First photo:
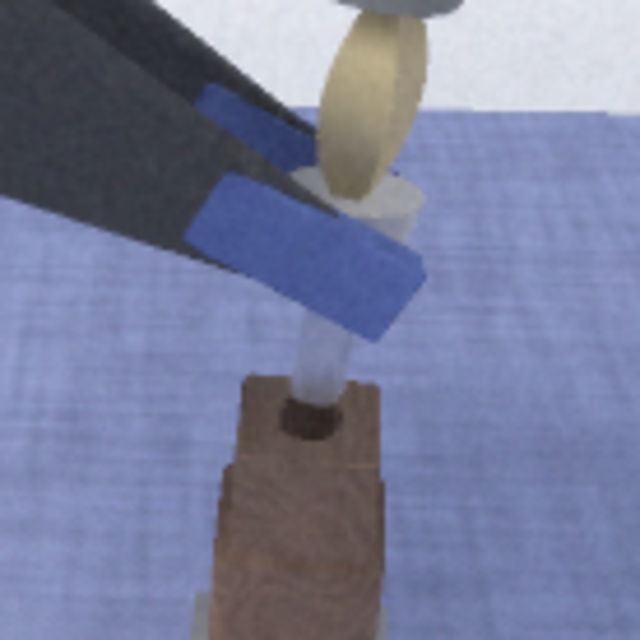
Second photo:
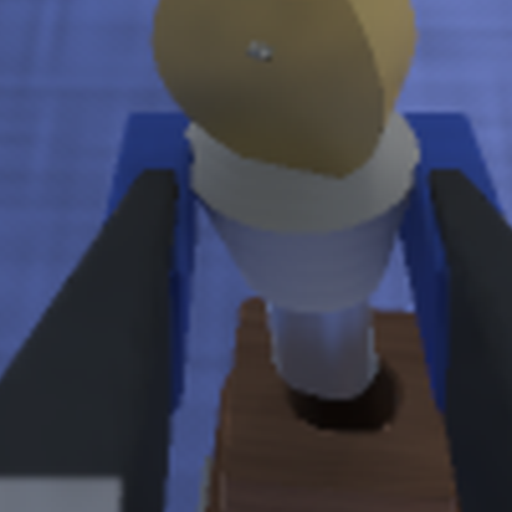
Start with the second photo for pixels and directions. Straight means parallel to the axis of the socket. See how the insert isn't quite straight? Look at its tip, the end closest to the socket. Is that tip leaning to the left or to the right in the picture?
Right
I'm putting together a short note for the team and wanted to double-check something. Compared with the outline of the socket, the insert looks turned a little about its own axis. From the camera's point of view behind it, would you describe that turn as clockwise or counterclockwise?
Clockwise
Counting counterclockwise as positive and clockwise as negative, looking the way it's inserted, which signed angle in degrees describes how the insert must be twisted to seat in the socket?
15.3°
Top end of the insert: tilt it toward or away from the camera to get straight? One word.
toward
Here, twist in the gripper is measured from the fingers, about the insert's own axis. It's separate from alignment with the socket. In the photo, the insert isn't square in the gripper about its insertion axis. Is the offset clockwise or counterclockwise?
Clockwise
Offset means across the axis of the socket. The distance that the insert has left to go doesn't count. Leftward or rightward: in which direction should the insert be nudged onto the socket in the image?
Rightward
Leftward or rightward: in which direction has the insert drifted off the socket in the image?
Leftward
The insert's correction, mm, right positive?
1.8 mm
